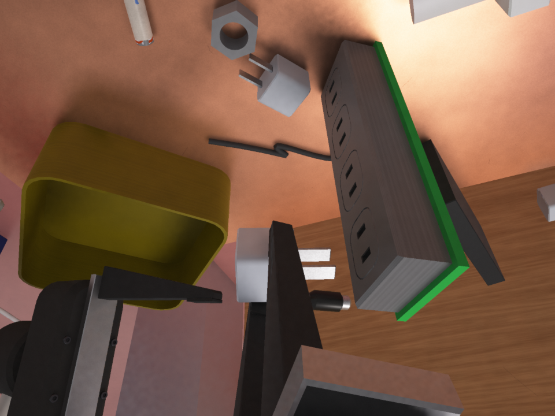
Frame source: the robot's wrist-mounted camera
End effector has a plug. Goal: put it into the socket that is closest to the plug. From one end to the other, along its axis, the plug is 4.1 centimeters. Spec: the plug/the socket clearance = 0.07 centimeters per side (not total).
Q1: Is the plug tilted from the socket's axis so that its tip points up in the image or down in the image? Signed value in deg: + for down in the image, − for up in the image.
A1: -8

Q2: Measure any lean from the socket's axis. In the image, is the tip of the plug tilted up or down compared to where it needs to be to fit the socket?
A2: up

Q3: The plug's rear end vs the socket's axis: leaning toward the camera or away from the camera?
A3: away

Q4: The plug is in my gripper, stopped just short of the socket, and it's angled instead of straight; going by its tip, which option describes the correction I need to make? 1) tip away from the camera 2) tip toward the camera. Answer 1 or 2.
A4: 1

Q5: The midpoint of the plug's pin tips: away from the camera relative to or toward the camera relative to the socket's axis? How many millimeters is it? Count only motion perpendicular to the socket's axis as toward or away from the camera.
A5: 1 mm away

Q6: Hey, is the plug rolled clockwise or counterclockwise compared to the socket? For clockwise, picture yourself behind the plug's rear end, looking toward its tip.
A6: counterclockwise

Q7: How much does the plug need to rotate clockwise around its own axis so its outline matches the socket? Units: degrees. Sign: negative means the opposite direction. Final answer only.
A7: 22

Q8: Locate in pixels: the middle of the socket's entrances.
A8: (363, 242)

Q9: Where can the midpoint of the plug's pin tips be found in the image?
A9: (332, 262)

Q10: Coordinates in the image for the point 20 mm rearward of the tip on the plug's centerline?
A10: (286, 263)

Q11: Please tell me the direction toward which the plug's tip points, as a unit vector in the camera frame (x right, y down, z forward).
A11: [1.00, -0.01, 0.04]

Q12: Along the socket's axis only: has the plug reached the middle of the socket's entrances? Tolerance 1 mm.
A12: no

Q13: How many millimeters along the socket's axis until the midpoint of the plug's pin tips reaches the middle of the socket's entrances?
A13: 12 mm

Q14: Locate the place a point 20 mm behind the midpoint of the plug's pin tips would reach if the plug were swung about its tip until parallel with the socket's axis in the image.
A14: (288, 257)

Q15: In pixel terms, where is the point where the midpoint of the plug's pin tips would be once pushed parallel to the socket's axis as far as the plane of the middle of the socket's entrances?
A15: (359, 265)

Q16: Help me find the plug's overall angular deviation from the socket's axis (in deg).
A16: 13
